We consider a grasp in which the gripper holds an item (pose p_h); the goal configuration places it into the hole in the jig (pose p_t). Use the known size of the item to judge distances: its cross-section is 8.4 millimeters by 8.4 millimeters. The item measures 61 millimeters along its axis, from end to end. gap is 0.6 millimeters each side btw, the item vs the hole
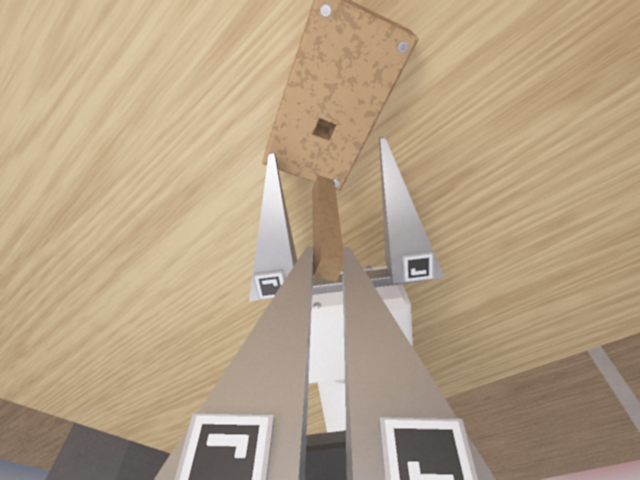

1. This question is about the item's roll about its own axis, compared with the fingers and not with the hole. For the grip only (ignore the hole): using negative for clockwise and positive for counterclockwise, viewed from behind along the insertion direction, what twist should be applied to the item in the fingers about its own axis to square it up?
20°
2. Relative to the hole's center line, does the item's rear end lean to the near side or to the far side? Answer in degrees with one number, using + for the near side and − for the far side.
3
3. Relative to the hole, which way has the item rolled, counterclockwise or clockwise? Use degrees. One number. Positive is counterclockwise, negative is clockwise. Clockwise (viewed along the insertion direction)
2
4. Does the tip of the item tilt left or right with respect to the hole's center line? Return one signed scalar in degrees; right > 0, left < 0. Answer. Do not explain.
-2
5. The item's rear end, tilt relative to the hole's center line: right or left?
right
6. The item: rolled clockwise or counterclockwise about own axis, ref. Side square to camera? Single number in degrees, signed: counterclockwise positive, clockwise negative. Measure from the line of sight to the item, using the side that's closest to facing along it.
-23
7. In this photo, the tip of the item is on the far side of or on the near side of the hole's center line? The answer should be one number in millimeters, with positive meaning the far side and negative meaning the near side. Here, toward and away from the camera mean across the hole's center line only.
14
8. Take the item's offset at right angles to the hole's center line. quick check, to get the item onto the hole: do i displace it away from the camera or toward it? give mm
toward the camera, 14 mm
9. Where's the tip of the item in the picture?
[323, 185]
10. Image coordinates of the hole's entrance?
[324, 130]
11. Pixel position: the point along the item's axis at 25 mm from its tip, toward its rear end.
[325, 213]
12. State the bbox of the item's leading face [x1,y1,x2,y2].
[312, 174, 334, 194]
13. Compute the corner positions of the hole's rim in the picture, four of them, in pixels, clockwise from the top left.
[319, 118], [336, 125], [329, 141], [312, 135]
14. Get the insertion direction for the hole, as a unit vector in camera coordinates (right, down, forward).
[0.00, -0.65, 0.76]
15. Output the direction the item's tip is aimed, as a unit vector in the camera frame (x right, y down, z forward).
[-0.03, -0.60, 0.80]
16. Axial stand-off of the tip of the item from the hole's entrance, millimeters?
30 mm
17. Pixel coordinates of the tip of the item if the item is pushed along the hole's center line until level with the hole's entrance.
[323, 155]
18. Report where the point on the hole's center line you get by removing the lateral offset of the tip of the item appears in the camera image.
[324, 157]
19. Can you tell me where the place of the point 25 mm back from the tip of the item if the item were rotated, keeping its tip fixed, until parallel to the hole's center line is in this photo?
[323, 216]
